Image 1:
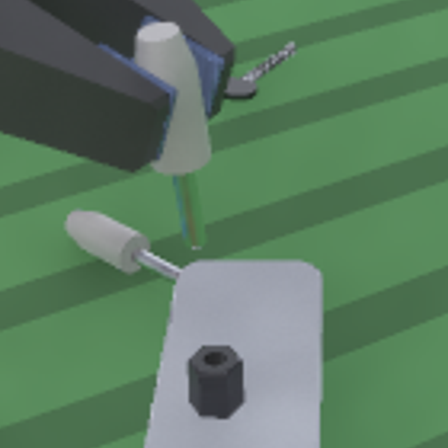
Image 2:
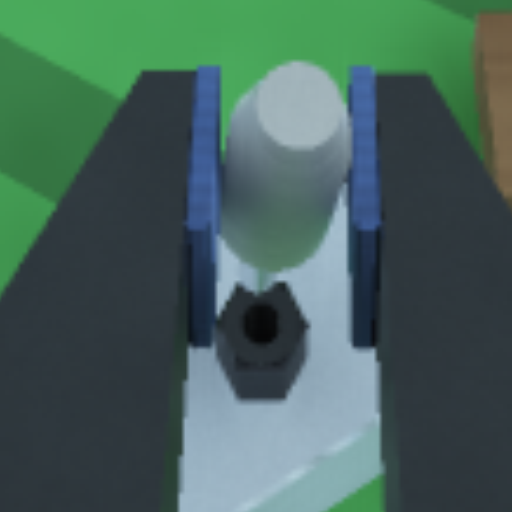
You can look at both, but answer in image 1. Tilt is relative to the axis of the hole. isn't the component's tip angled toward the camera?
no
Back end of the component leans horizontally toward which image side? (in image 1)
Left
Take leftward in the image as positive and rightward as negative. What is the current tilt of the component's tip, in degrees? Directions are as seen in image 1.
-5°
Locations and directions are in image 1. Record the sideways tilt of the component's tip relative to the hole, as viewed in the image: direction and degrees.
Right, 5°
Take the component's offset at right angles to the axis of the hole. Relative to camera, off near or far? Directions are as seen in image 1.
Far
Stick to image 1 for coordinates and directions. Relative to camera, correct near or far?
Near
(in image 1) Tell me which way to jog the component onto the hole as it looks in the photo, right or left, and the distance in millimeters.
Right, 2 millimeters
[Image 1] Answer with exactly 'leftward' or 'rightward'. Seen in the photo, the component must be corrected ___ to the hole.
rightward
